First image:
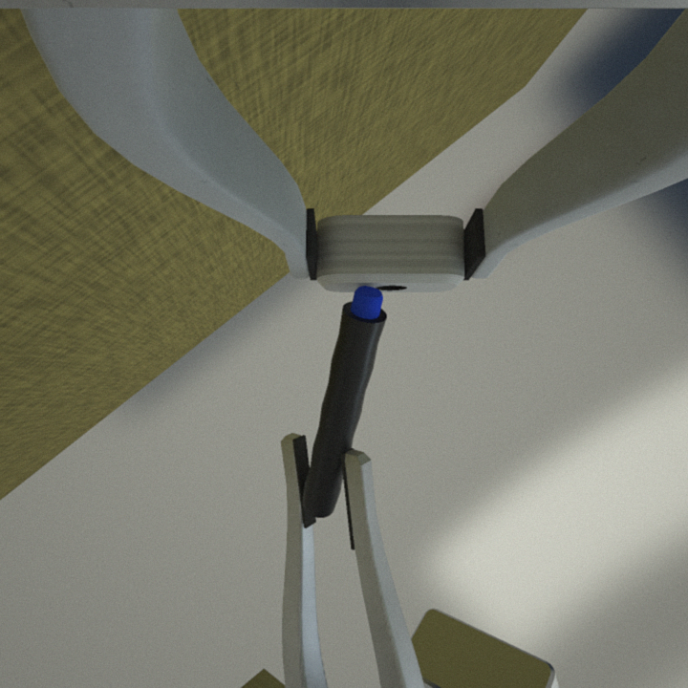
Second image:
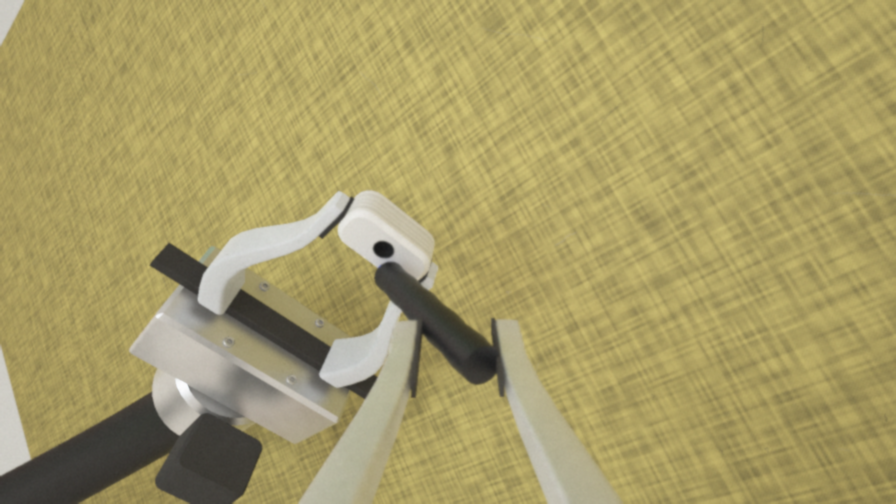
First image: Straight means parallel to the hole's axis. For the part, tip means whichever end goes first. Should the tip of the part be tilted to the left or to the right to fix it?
The tip should be tilted to the left.

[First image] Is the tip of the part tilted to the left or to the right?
The tip is tilted to the right.

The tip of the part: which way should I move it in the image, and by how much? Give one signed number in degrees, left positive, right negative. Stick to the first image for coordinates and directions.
13.2°

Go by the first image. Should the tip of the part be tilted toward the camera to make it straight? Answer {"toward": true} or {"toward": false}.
{"toward": false}

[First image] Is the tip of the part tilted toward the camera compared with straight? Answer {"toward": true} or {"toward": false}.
{"toward": true}

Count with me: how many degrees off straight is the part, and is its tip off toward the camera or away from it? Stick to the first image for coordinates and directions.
33.2 degrees, toward the camera.

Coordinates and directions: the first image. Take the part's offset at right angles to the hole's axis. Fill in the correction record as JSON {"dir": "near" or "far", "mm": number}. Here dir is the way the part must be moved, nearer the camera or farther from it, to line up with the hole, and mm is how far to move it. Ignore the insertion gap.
{"dir": "far", "mm": 6.8}

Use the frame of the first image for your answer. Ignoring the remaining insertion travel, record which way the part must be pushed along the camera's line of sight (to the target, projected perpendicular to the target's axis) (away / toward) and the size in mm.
Away, 6.8 mm

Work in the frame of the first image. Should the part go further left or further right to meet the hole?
right
